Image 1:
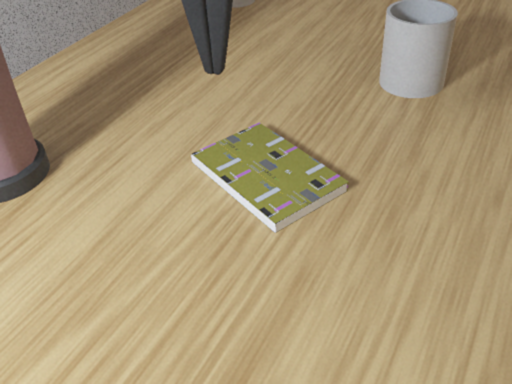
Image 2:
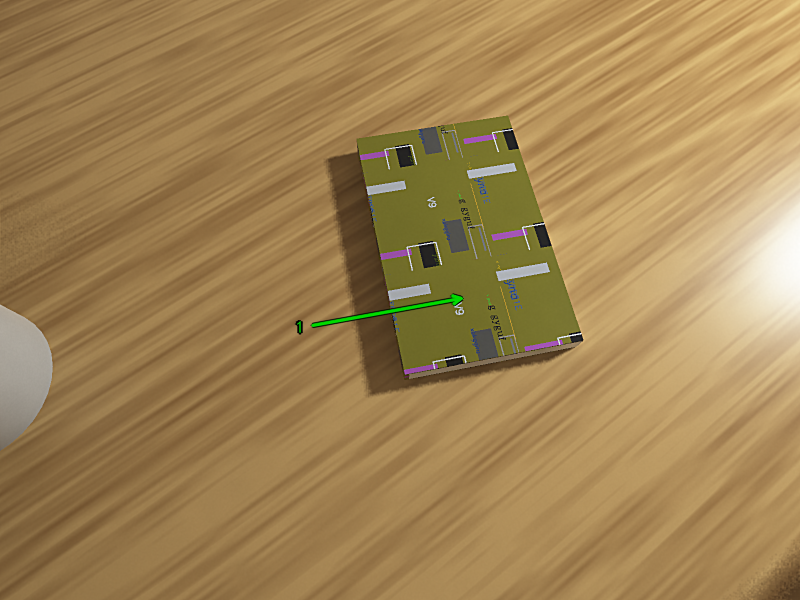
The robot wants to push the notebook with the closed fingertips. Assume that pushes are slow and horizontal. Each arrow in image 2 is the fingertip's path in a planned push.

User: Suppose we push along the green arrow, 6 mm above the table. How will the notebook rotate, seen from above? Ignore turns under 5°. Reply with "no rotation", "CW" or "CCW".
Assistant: CCW
